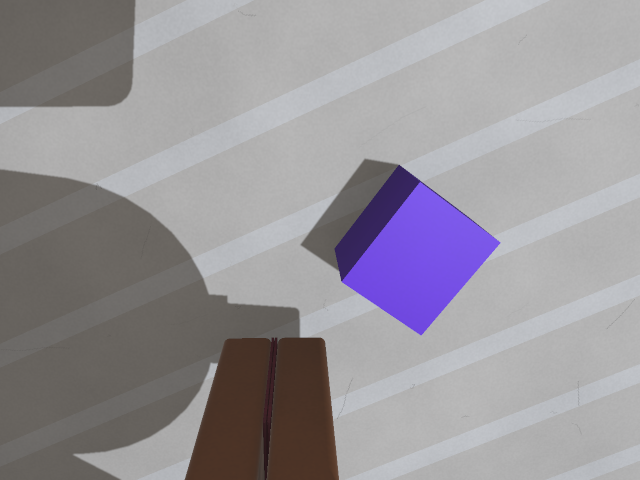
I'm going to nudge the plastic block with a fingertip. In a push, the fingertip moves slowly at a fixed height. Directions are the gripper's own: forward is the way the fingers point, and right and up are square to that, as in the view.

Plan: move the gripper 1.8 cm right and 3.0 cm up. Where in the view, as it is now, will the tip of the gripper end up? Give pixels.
(344, 259)

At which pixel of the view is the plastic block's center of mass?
(409, 245)

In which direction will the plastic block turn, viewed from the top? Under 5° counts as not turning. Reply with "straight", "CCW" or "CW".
CW

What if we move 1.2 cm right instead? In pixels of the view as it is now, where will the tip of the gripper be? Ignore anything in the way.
(321, 366)

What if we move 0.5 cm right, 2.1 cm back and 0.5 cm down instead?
(295, 434)

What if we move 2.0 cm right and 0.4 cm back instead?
(352, 374)

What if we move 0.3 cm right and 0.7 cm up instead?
(285, 344)

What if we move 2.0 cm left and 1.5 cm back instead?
(189, 401)
